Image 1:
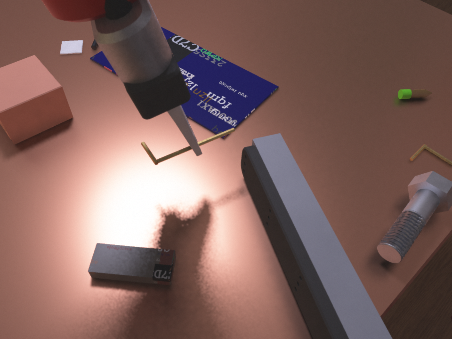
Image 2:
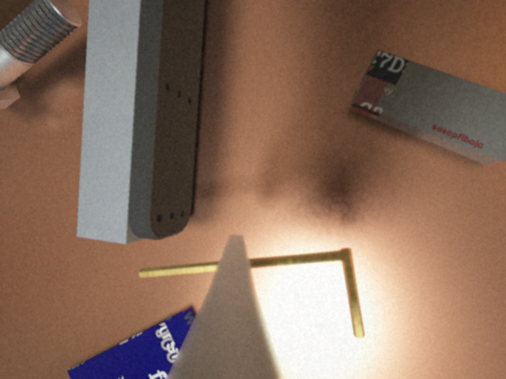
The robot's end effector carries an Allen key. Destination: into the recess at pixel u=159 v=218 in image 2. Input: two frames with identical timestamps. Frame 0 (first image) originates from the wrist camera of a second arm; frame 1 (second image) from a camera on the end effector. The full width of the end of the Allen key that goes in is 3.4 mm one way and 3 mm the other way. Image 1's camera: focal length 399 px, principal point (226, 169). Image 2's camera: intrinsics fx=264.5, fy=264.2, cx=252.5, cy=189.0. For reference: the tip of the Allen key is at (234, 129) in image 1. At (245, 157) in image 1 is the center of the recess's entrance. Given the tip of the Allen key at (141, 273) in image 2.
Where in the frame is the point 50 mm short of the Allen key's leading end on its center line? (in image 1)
(179, 152)
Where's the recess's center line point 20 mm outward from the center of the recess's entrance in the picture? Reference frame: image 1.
(222, 162)
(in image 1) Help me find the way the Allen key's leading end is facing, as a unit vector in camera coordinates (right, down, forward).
[0.85, -0.39, 0.35]
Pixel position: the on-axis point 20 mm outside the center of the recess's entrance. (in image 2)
(203, 223)
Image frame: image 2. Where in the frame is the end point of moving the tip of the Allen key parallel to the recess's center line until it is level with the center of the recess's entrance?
(128, 270)
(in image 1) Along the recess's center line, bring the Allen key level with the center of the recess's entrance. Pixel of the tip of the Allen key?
(240, 128)
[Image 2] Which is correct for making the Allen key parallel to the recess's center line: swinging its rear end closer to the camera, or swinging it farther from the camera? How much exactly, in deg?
farther, 4°
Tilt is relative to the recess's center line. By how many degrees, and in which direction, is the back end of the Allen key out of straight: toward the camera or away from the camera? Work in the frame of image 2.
4°, toward the camera
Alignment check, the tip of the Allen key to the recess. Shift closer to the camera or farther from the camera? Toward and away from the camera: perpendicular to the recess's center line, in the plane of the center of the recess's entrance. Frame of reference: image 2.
farther
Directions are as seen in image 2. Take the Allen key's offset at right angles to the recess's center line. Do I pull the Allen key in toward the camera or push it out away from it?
Push it out away from the camera, 11.3 mm.
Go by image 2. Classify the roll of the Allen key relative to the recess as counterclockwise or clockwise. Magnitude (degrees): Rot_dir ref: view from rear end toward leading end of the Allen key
Can't tell exactly from this view: probably between 33° clockwise and 13° counterclockwise. A closer look or another angle would help.
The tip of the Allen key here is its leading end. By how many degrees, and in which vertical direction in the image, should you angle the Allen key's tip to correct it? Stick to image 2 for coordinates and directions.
13° up
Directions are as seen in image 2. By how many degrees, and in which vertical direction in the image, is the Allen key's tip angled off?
13° down
